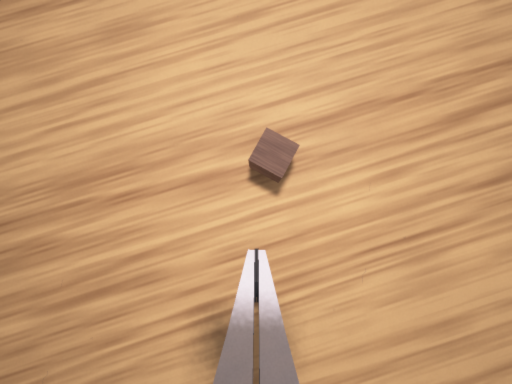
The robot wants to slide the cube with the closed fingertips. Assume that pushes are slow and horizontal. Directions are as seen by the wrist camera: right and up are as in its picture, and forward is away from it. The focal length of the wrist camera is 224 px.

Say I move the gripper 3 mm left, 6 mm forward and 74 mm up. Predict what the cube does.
It slides, and turns clockwise by about 50° (seen from above).

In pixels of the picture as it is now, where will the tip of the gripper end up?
(251, 142)

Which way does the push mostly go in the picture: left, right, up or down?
up
